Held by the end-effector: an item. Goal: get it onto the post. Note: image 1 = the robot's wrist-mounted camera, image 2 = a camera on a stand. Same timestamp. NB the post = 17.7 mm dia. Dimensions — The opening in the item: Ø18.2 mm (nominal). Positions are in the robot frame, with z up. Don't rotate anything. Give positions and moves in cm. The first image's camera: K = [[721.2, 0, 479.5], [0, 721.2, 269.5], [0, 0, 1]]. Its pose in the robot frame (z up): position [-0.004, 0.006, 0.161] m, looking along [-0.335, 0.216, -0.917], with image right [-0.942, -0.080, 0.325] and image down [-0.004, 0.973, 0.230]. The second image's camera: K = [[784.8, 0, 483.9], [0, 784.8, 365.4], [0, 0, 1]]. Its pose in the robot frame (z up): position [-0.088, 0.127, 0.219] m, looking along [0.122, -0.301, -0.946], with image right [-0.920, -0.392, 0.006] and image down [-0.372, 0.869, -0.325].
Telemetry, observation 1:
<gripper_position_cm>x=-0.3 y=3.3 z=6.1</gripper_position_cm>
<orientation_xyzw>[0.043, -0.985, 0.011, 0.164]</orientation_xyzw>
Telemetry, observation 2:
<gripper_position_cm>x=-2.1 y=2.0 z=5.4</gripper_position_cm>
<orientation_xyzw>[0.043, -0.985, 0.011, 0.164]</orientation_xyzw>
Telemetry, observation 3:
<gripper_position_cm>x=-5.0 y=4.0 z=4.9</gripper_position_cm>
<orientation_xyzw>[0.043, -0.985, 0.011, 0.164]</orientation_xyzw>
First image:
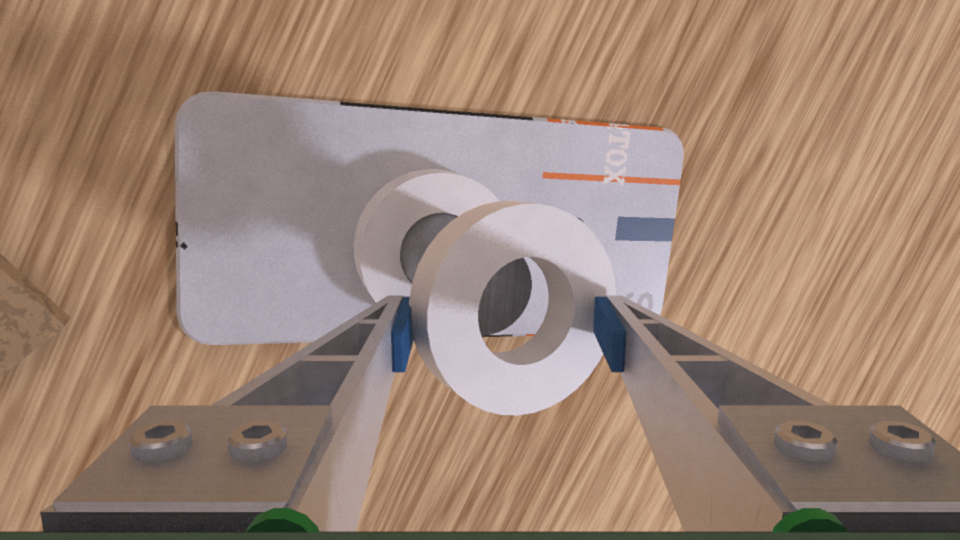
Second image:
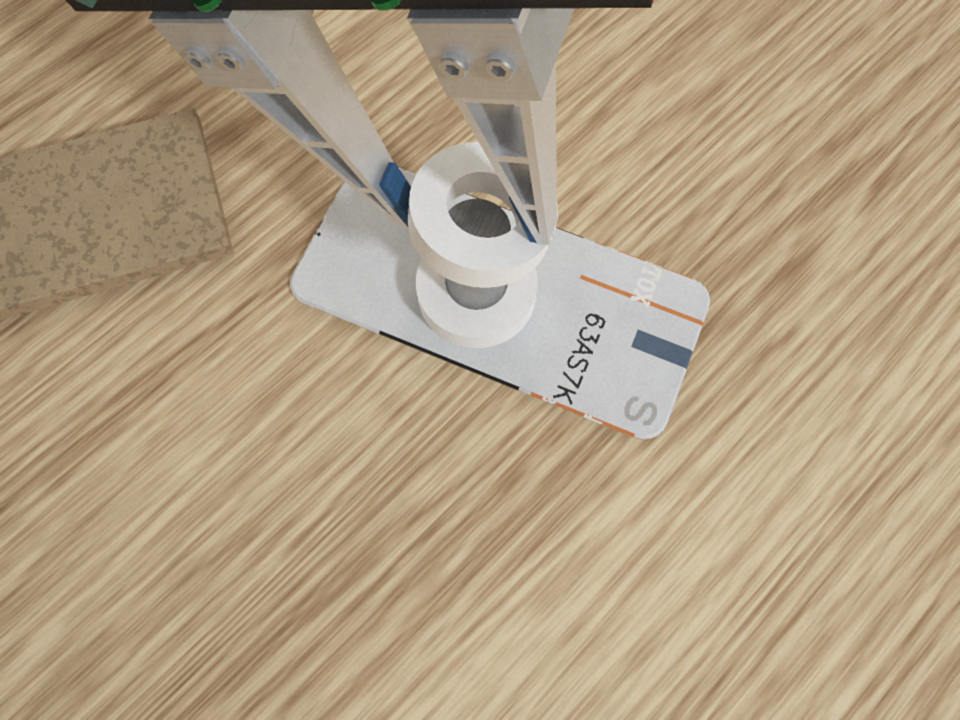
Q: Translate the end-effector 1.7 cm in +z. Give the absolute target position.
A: x=-5.0 y=4.0 z=6.6
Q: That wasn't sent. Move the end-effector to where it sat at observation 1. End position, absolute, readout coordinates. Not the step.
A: x=-0.3 y=3.3 z=6.1
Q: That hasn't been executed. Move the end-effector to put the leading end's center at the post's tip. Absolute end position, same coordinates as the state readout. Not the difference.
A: x=-4.9 y=3.9 z=4.4
